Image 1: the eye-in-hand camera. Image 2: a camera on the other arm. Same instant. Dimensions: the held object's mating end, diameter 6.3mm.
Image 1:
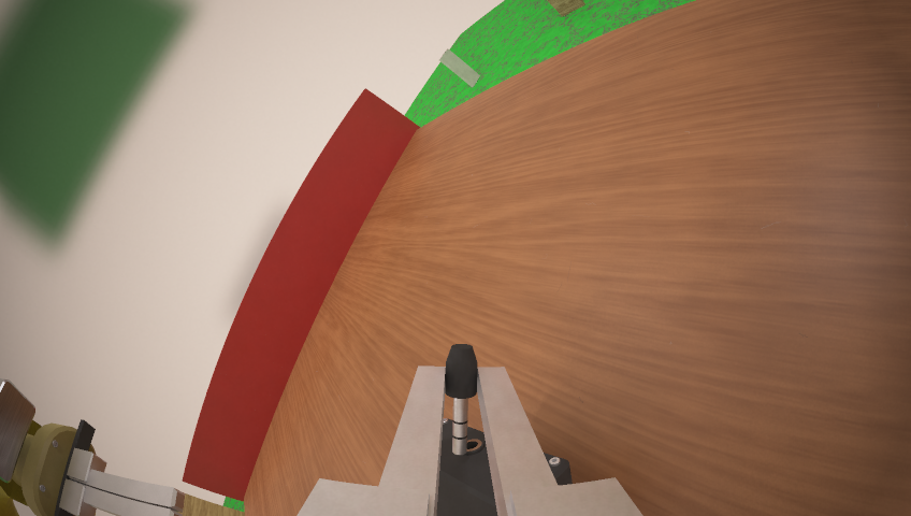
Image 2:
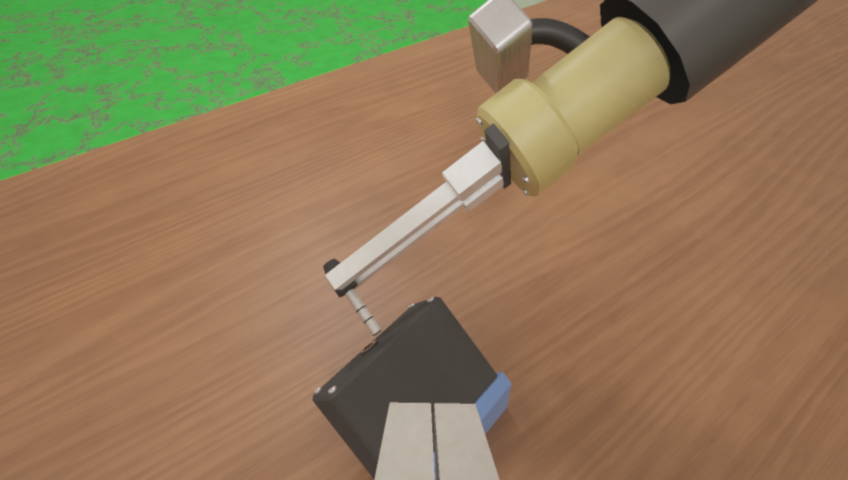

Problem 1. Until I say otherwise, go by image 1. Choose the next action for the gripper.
Swing the held object's tail end 15° to the left, pivoting on its tip. Move the held object 6 mm to the right and 10 mm further from the camera. Then guide it straight in.
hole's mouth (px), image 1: (471, 445)
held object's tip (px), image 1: (459, 453)
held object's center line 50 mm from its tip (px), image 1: (461, 346)
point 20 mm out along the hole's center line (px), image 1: (460, 410)
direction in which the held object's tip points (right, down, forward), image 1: [-0.02, 1.00, 0.00]
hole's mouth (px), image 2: (368, 346)
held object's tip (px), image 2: (377, 333)
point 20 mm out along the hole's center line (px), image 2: (347, 319)
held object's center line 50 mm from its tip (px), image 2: (329, 263)
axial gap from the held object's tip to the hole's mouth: 4 mm
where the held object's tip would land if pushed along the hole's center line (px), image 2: (381, 338)
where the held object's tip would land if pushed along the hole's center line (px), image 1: (461, 459)
